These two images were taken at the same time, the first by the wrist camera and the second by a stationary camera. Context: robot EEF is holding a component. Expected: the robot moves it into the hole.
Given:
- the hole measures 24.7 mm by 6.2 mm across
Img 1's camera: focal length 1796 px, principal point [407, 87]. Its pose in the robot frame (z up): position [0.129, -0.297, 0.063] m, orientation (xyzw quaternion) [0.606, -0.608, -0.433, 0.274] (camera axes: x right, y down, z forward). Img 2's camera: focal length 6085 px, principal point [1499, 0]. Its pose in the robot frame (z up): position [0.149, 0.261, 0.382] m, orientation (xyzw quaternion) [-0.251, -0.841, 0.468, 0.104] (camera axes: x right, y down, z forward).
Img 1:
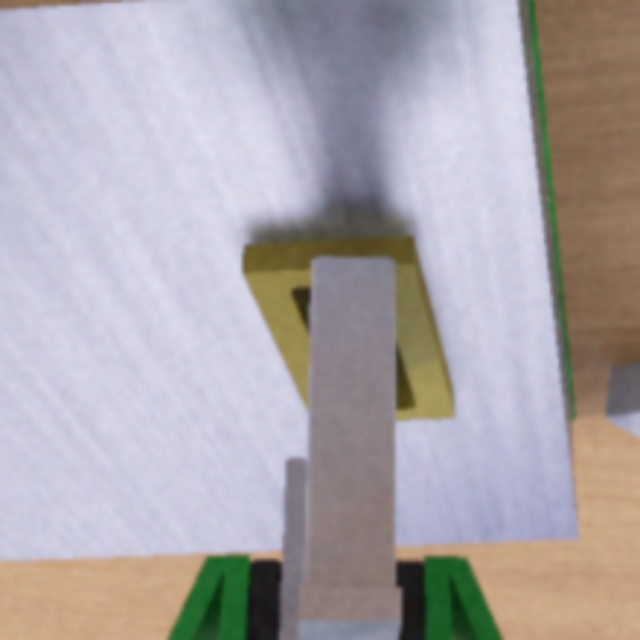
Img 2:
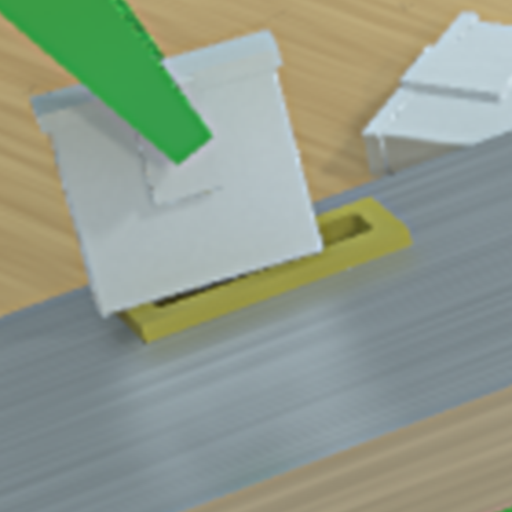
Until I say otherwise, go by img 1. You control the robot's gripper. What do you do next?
Roll the component 10° anticlockwise, as seen from its rear end. Shift the component 1 mm to the right and 5 mm away from the viewer. Then slide it straight in.
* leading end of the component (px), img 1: [349, 326]
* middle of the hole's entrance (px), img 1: [358, 352]
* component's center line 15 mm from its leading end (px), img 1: [346, 535]
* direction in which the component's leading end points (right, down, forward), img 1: [0.00, -0.86, 0.50]
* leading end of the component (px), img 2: [209, 275]
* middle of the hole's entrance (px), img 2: [257, 259]
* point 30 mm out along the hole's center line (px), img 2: [188, 3]
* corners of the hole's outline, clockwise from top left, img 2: [139, 291], [355, 211], [375, 228], [157, 309]
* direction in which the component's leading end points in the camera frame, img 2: [0.16, 0.91, 0.39]
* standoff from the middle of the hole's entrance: 0 mm
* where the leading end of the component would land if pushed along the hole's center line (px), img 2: [209, 277]
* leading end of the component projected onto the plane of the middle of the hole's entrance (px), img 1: [349, 324]
